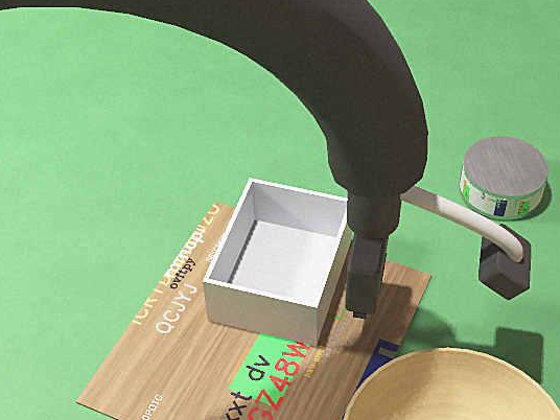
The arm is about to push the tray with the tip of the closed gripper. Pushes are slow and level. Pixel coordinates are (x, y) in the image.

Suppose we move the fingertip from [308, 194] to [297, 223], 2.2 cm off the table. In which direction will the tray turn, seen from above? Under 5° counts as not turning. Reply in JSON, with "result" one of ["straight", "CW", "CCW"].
{"result": "straight"}
